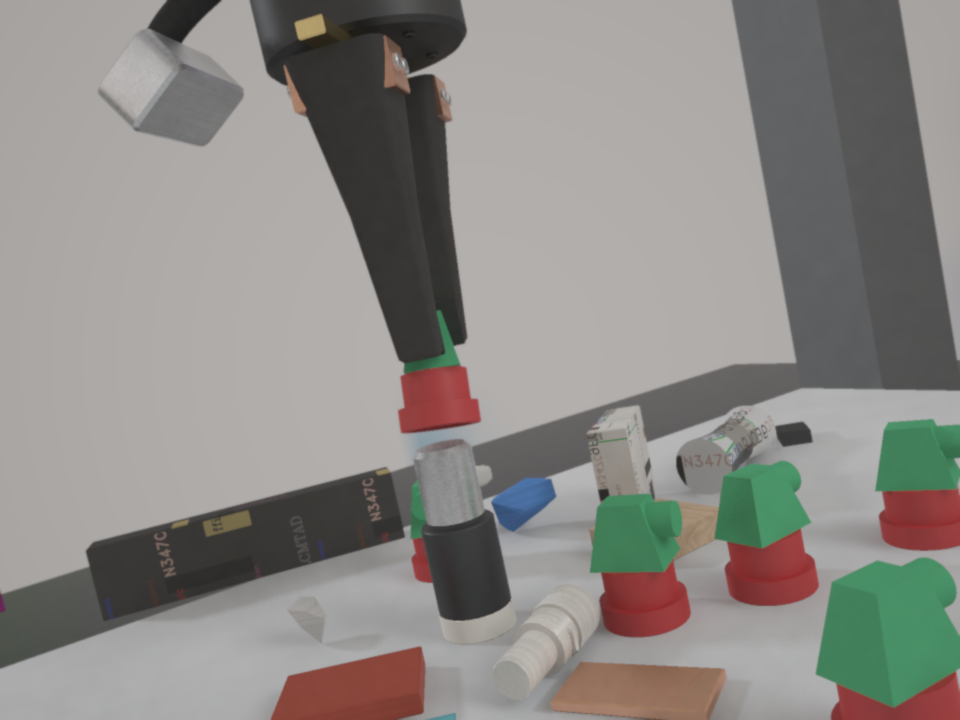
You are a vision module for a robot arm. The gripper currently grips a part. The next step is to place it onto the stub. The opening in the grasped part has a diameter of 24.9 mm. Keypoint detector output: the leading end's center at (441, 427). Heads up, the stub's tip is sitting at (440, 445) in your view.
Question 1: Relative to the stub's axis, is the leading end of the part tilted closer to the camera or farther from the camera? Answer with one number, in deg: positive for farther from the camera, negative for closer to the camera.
-12

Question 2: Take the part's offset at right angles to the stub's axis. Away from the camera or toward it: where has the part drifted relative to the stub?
Away from it

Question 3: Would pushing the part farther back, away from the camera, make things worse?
Yes

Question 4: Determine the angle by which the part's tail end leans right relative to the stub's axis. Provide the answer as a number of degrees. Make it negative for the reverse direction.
4

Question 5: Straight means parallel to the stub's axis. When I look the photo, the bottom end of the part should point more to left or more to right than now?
right

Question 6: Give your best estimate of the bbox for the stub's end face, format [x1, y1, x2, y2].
[416, 439, 464, 452]

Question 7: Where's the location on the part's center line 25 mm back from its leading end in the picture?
(432, 365)

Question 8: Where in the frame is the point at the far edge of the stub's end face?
(439, 441)

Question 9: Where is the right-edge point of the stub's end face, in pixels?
(464, 440)

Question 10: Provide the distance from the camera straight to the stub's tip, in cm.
32.3 cm

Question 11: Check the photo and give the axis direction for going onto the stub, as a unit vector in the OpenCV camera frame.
[0.21, 0.97, 0.09]

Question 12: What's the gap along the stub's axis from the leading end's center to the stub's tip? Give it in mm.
6 mm

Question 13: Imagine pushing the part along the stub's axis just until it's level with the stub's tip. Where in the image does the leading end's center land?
(444, 442)

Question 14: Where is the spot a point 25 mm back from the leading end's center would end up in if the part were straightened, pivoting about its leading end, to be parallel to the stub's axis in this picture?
(427, 365)
